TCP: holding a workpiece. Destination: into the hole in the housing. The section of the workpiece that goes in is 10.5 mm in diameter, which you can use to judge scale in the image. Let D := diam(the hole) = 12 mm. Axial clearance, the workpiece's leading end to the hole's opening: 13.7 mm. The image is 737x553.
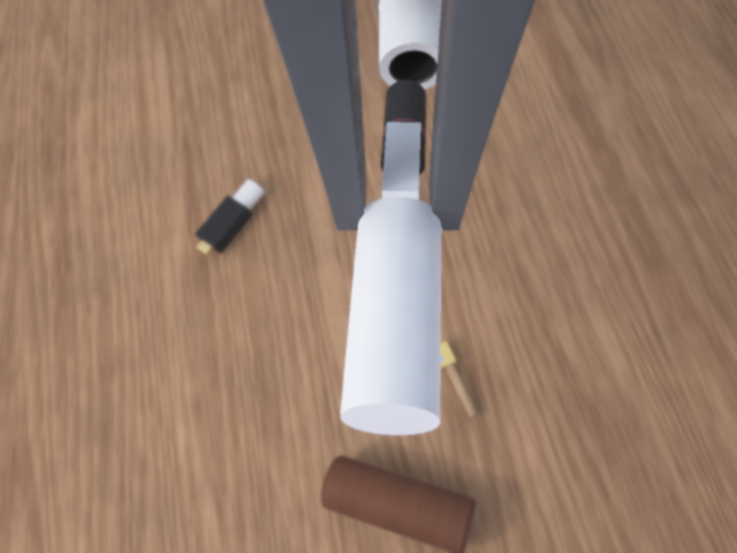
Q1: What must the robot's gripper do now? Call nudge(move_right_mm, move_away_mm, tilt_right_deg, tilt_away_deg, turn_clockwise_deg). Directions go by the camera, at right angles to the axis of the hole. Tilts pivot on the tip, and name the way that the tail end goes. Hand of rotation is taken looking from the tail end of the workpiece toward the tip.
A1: nudge(2.0, 5.3, 3, 7, 0)
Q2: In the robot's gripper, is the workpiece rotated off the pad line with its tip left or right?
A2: Right
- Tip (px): x=406, y=95
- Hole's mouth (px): x=412, y=68
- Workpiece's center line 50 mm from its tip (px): x=398, y=261
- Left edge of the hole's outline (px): x=391, y=69
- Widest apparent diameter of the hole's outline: 44 px
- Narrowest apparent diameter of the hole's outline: 31 px
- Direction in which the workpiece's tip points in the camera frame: [0.06, -0.86, 0.51]
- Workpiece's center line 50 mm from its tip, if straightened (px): x=411, y=274
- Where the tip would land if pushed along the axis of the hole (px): x=405, y=54
